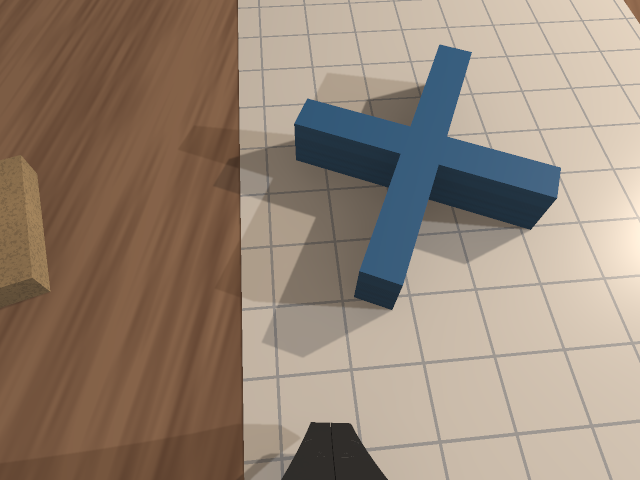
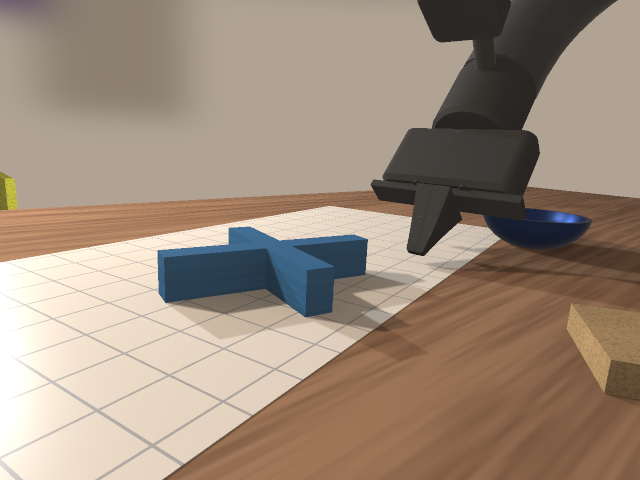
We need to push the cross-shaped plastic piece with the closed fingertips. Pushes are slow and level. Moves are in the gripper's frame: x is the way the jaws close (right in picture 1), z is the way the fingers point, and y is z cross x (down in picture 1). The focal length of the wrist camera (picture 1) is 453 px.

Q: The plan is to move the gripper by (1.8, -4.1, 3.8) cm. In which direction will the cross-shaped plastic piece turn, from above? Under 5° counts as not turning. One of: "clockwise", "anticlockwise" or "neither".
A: neither

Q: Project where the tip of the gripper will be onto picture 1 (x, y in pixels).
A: (384, 260)

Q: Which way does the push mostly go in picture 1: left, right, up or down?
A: up

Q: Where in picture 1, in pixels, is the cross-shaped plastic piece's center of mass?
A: (418, 163)
